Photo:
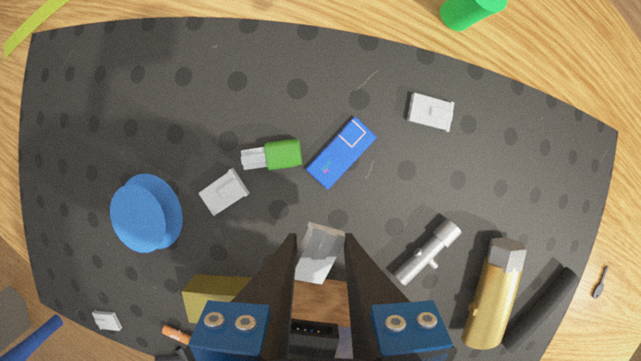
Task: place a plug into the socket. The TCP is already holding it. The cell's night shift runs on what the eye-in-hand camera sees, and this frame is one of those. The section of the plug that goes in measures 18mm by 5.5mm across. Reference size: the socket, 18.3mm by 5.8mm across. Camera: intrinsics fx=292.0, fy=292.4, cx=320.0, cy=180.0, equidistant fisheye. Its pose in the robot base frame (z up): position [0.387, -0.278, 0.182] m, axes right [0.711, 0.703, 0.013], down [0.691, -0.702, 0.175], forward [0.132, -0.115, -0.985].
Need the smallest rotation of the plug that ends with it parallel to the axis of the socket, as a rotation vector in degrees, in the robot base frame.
[0, 0, 16]
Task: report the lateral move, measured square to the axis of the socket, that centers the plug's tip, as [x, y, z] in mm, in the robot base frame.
[4.6, 3.3, 23.6]
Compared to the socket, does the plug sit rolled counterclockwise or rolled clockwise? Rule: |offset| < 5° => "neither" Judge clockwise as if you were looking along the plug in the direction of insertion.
counterclockwise
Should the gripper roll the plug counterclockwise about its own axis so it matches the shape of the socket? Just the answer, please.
no
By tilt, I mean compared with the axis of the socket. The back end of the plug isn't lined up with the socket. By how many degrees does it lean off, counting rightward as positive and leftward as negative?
+16°
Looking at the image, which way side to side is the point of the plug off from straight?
Left
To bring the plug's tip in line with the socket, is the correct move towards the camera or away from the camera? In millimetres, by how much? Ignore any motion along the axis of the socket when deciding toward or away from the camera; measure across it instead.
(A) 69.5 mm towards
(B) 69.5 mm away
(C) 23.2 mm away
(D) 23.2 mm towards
D
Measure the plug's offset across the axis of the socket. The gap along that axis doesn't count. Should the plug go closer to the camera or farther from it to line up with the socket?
Closer
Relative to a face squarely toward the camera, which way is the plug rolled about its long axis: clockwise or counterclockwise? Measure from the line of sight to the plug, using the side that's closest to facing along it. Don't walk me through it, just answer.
counterclockwise
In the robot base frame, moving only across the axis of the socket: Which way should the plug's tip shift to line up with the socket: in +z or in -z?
+z
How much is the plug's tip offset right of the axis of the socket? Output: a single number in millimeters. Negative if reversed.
-7.4
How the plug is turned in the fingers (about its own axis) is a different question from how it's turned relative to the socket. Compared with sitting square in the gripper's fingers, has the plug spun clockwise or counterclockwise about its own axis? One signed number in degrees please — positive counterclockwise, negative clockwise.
23
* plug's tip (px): (304, 278)
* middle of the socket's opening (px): (312, 328)
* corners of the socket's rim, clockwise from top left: (291, 321), (332, 326), (333, 334), (290, 329)
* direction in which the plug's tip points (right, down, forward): [-0.42, 0.89, 0.16]
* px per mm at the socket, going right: 2.3
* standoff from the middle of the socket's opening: 11.7 mm
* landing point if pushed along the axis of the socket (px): (301, 298)
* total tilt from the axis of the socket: 16°
